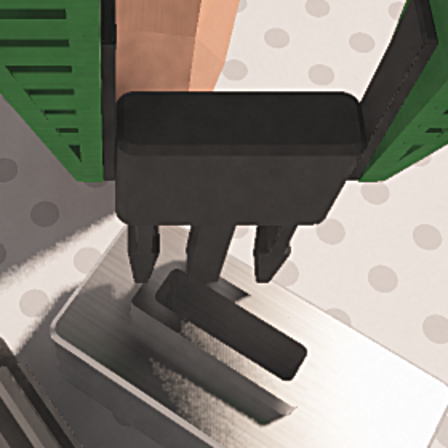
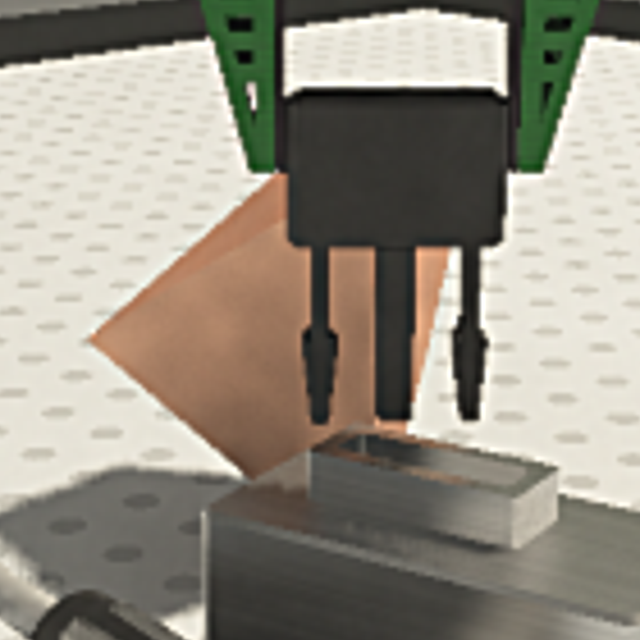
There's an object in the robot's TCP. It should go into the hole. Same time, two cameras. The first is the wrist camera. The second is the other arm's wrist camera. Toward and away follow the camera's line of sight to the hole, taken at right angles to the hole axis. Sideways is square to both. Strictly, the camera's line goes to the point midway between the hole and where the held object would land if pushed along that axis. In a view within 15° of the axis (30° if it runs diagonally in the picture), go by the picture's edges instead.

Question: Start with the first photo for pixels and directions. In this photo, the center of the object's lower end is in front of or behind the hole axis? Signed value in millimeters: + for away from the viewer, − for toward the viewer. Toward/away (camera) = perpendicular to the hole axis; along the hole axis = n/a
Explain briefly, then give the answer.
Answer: The first photo: bottom at (201, 266), hole at (230, 323)
The second photo: bottom at (393, 415), hole at (432, 458)
Let g be the gap along the axis, d the offset away from the first photo's camera, and s the offset to the right in the first photo
s ≈ -7.8 mm
In the first photo it looks 7.1 mm out along the axis: 0.34 g + 0.94 d + 0.08 s = 7.1
In the second photo it looks 5.9 mm out along the axis: 0.93 g + 0.35 d - 0.1 s = 5.9
Solving: g = 2.8 mm, d = 7.2 mm
Final answer: +7.2
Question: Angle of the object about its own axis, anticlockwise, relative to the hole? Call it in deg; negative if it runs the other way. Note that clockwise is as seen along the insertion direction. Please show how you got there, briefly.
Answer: Across its bottom, its midline runs from (133, 266) to (269, 266)
Matched to the hole, that would run from (144, 231) to (260, 302)
So it's rolled about 34° anticlockwise
Final answer: +34
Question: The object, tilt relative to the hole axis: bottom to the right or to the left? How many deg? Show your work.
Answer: Bottom at (201, 266)
30 mm back along its center line: (223, 183)
If it were straight, that would be at (223, 183)
The difference has a component of 0.0 px to the right
At about 7.24 px/mm, that's 0.0 / 7.24 = 0.0 mm
Its top leans asin(0.0 / 30) = 0° that way
Final answer: 0°
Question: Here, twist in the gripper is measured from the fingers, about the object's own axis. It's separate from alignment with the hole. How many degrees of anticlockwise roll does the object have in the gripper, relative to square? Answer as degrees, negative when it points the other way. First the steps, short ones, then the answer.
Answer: Across its bottom, its midline runs from (133, 266) to (269, 266)
Square in the fingers, that would run from (133, 266) to (269, 266)
So it's rolled about 0°
Final answer: 0
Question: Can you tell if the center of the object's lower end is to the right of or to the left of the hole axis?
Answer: left
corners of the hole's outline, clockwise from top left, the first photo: (174, 265), (311, 349), (289, 385), (151, 298)
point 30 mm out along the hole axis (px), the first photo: (260, 254)
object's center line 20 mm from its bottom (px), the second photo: (395, 278)
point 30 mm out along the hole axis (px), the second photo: (435, 246)
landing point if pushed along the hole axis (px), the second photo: (393, 434)
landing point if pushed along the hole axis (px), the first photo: (199, 272)
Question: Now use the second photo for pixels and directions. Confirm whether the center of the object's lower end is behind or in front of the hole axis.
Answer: behind
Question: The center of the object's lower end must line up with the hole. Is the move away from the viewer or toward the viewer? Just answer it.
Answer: toward
